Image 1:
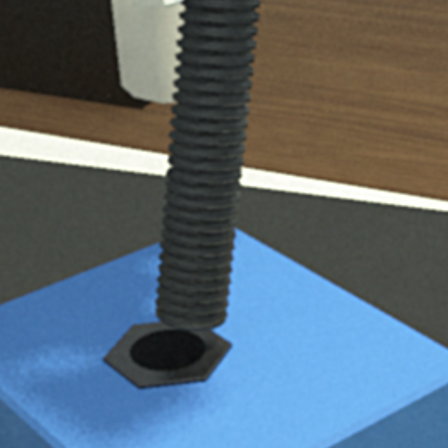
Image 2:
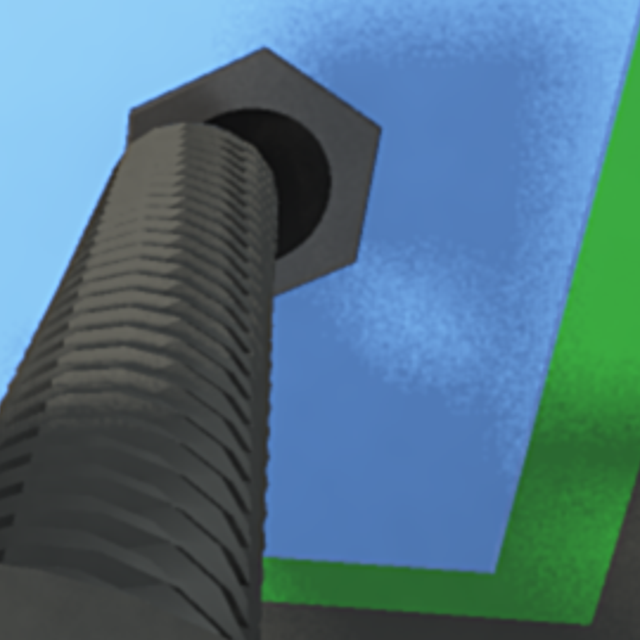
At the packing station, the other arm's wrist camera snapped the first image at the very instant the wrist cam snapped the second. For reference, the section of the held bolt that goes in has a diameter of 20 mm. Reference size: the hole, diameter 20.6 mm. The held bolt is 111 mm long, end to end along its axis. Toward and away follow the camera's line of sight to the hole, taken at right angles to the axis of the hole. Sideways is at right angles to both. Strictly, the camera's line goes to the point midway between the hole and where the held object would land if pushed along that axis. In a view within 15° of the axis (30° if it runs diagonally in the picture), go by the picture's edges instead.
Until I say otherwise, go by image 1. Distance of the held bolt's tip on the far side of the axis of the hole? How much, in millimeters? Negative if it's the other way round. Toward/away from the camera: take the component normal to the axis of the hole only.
3.8

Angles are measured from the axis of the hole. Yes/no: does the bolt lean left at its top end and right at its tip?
no

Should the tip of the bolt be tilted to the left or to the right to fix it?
The tip should be tilted to the right.

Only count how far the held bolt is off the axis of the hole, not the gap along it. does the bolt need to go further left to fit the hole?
yes

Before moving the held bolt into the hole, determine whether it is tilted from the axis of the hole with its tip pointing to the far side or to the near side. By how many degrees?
8° to the near side
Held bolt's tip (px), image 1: (190, 317)
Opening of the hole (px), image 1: (167, 349)
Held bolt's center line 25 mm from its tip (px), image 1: (199, 228)
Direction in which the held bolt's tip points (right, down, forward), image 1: [-0.11, 0.88, 0.45]
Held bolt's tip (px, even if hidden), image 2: (190, 201)
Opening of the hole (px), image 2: (246, 189)
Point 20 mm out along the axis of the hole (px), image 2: (280, 249)
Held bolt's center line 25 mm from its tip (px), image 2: (169, 284)
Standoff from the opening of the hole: 7.2 mm
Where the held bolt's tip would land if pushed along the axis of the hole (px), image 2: (182, 181)
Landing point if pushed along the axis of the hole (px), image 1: (192, 339)
